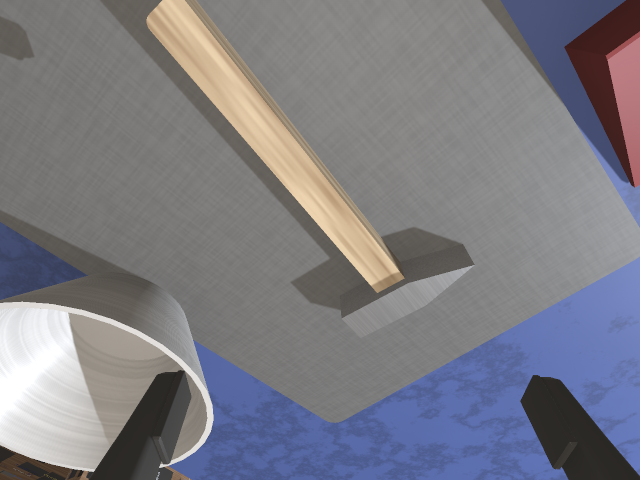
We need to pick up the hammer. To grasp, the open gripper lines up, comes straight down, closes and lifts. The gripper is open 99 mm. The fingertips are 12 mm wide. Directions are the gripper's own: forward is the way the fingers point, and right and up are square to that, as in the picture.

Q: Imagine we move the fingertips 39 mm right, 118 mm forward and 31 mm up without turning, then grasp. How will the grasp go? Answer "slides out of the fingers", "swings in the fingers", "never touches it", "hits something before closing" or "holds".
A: hits something before closing
